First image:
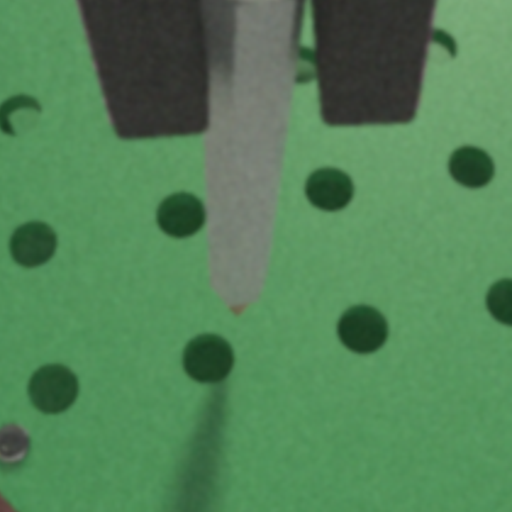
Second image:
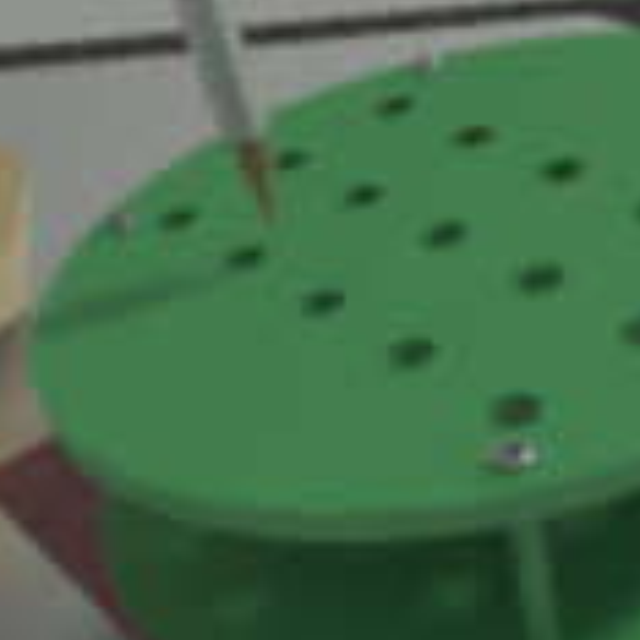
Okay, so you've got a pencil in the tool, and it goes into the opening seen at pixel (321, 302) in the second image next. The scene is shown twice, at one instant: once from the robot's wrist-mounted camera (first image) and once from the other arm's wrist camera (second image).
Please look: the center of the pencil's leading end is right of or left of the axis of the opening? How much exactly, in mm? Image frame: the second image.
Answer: 4.6 mm left
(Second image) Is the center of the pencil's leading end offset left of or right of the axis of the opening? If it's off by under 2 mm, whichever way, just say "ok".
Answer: left
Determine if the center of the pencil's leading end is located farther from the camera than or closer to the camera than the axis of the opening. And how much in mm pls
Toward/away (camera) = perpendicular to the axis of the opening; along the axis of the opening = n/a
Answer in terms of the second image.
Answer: 21.2 mm farther
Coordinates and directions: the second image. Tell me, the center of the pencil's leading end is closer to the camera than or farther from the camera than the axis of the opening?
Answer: farther
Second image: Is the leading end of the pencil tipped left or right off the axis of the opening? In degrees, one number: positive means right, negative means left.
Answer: 2.2
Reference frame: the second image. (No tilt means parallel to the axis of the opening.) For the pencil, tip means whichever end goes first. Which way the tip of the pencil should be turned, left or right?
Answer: It should be turned to the left.
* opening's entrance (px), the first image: [362, 329]
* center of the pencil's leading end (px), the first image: [237, 313]
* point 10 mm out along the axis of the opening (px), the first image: [369, 310]
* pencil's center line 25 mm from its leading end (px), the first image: [239, 267]
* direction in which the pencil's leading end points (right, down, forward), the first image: [-0.10, 0.19, 0.98]
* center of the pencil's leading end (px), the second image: [274, 228]
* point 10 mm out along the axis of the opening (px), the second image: [307, 251]
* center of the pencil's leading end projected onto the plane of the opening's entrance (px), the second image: [282, 256]
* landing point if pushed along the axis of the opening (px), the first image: [237, 324]
